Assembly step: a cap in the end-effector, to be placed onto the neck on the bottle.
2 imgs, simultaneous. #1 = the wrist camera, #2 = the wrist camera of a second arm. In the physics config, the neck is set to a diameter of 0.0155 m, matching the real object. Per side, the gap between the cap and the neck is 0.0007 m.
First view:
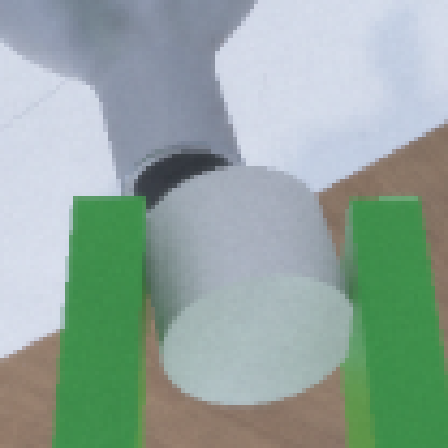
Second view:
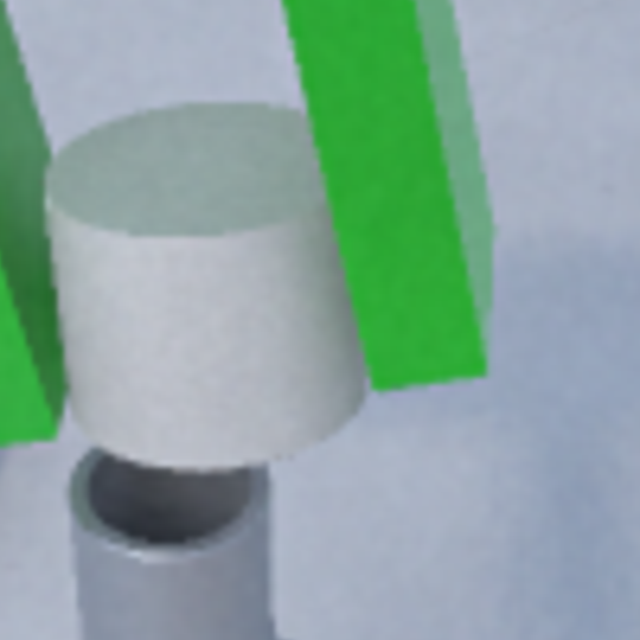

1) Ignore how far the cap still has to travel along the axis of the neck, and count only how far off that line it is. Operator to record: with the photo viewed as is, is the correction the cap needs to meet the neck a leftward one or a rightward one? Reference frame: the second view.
Leftward
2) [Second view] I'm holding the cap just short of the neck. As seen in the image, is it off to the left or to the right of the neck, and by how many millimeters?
To the right, 4 mm
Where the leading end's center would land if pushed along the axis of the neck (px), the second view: x=222, y=483
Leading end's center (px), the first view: x=232, y=232
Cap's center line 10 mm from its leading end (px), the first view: x=247, y=292
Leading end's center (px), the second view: x=219, y=394
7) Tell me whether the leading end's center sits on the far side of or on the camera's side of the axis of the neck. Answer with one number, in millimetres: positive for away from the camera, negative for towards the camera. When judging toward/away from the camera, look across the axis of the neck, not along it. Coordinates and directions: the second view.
0
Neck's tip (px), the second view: x=169, y=485
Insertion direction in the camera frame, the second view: [0.03, 0.64, 0.77]
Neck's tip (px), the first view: x=183, y=183
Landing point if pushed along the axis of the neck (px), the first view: x=215, y=176
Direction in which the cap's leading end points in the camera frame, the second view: [0.08, 0.78, 0.63]
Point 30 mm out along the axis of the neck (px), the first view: x=241, y=395
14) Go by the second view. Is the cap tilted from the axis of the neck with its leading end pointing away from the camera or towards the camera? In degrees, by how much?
11.3 deg towards
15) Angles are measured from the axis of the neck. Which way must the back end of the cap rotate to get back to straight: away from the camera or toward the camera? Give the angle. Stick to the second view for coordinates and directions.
Toward the camera, 11.3°
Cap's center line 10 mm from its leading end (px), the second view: x=209, y=269
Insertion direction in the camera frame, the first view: [-0.22, -0.69, 0.69]
